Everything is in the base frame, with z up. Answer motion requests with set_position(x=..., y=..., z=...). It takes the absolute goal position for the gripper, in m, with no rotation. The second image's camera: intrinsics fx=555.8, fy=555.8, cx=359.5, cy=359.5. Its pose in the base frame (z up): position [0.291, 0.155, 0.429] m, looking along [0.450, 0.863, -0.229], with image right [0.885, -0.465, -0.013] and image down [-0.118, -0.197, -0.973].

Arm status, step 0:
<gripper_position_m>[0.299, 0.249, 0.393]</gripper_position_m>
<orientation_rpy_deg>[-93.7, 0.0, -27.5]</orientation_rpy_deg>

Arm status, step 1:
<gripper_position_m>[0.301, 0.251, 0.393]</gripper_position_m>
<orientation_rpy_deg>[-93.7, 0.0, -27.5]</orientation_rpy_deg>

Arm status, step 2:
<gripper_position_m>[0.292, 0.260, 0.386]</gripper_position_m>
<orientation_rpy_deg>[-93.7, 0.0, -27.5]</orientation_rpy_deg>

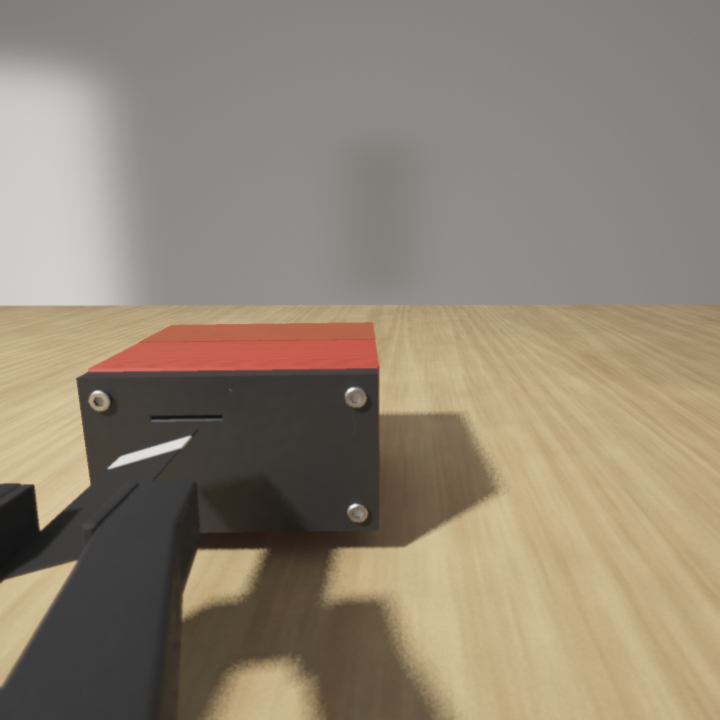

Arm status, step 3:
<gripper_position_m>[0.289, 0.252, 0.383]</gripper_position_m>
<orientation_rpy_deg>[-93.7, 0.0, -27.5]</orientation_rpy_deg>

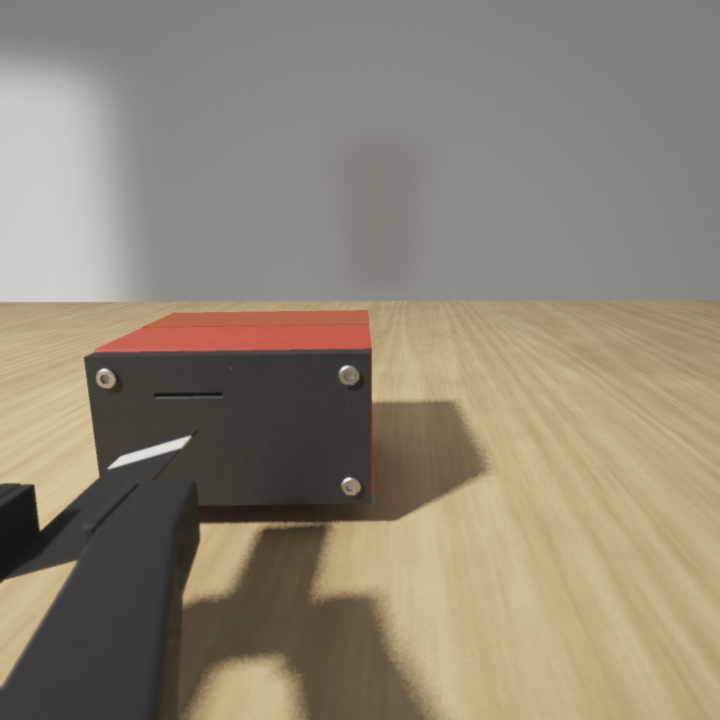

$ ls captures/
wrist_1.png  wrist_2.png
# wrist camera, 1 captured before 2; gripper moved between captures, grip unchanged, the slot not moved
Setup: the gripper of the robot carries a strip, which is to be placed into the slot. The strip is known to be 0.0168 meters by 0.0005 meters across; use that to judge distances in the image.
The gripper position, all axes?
[0.289, 0.252, 0.383]

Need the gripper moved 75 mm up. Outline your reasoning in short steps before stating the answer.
Now at [0.289, 0.252, 0.383]
Move by [0.000, 0.000, 0.075]
x: 0.289 + 0.000 = 0.289
y: 0.252 + 0.000 = 0.252
z: 0.383 + 0.075 = 0.458
Final answer: set_position(x=0.289, y=0.252, z=0.458)

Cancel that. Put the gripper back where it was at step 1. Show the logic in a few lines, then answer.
Now at [0.289, 0.252, 0.383]
Move by [0.012, -0.001, 0.010]
x: 0.289 + 0.012 = 0.301
y: 0.252 - 0.001 = 0.251
z: 0.383 + 0.010 = 0.393
Final answer: set_position(x=0.301, y=0.251, z=0.393)
